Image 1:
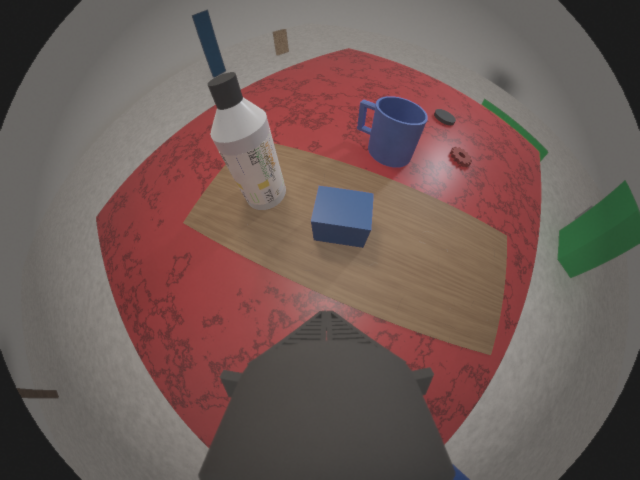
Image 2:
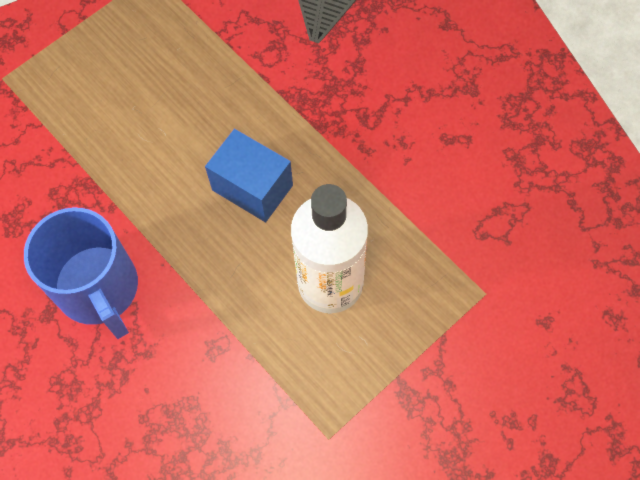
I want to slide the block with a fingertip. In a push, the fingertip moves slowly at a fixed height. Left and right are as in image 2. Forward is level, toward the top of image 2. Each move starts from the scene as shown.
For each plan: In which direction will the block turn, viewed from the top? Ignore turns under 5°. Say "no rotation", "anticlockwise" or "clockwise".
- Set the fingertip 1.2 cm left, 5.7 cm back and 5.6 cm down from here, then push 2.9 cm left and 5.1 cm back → clockwise
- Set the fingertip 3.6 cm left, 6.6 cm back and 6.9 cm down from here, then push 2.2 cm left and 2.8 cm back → no rotation
